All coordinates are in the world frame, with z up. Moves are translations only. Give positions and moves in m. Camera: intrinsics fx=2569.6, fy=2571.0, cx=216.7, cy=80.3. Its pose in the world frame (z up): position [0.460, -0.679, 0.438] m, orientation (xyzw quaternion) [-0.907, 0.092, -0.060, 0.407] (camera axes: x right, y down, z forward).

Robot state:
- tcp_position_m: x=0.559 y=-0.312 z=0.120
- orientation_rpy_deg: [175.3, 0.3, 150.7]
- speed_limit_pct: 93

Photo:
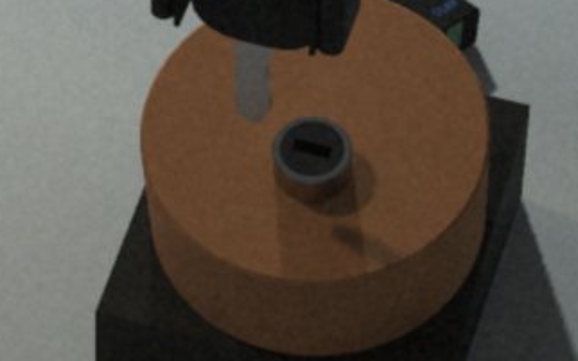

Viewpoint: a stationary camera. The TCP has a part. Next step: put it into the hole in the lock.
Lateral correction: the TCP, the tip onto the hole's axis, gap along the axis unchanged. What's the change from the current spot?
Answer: x=0.012 y=0.000 z=0.002
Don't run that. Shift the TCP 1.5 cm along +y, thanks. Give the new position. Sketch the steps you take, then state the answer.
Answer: Now at x=0.559 y=-0.312 z=0.120
Move by x=0.000 y=0.015 z=0.000
x: 0.559 + 0.000 = 0.559
y: -0.312 + 0.015 = -0.297
z: 0.120 + 0.000 = 0.120
So: x=0.559 y=-0.297 z=0.120
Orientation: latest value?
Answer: [175.3, 0.3, 150.7]
